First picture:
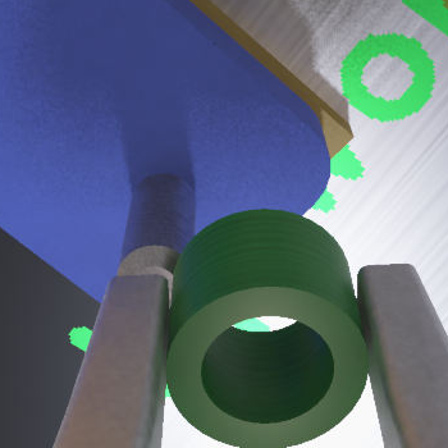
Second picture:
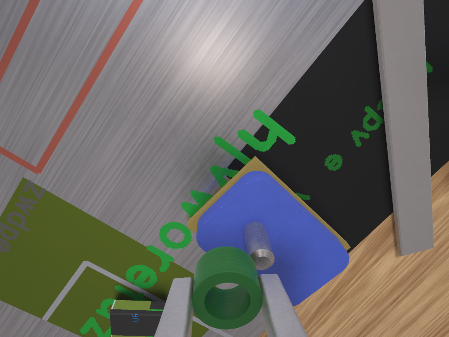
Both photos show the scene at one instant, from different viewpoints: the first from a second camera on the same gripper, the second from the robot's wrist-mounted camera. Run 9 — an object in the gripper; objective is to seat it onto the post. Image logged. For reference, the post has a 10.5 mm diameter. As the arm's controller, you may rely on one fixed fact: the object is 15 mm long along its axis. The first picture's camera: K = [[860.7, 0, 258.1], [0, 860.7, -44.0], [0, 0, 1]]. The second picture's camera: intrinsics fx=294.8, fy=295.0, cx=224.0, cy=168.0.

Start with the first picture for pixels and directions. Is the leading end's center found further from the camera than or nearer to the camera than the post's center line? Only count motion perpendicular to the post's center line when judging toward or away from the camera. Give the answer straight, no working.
Nearer
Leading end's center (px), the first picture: (261, 284)
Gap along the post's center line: 2.7 mm
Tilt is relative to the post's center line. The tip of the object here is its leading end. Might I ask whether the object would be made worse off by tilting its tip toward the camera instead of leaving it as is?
Yes
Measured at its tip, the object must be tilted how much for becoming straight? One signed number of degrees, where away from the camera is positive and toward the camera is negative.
+4°
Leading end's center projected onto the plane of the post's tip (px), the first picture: (260, 272)
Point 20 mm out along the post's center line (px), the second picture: (271, 303)
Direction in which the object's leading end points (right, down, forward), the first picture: [-0.04, -0.31, 0.95]
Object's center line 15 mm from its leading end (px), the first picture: (267, 370)
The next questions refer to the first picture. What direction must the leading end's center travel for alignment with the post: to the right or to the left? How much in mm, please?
Left, 14.6 mm
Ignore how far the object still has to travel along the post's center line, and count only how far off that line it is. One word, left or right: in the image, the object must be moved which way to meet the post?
left
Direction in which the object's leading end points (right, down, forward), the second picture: [-0.04, -0.31, 0.95]
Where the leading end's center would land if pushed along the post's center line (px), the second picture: (225, 268)
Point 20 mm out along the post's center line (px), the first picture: (140, 396)
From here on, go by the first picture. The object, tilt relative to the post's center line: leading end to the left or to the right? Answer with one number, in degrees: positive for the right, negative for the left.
0
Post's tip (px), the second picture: (262, 263)
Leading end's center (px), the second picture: (225, 272)
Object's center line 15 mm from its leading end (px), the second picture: (227, 301)
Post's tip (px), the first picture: (153, 287)
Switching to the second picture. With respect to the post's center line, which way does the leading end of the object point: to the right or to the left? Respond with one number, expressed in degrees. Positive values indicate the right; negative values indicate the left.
-1
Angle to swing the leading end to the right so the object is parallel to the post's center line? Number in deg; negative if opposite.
1
